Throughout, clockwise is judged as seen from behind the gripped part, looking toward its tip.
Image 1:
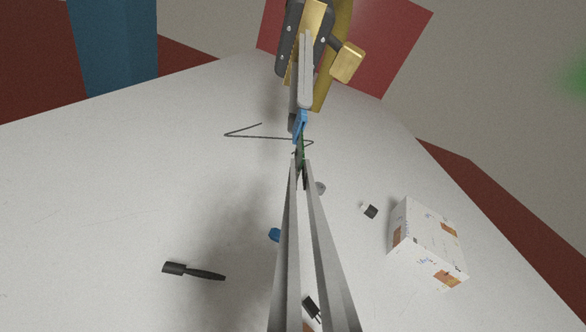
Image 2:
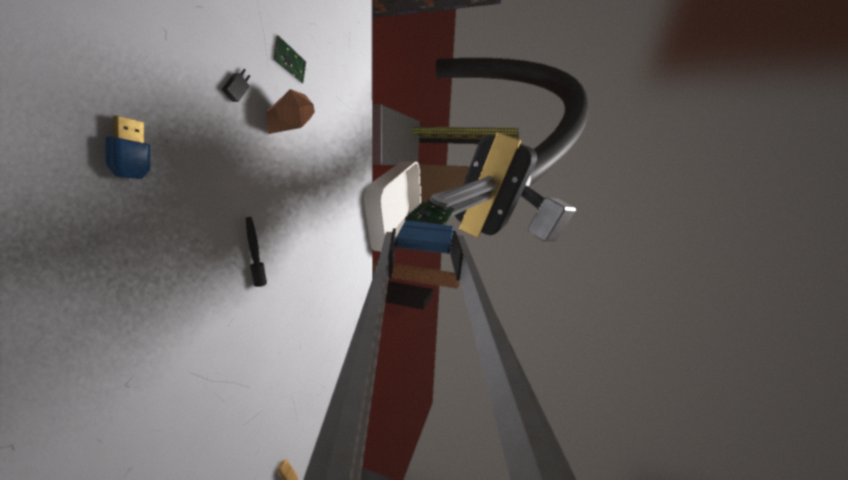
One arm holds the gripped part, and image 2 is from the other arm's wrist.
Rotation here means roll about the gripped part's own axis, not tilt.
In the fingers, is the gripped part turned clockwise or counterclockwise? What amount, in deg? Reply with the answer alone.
10.6° clockwise
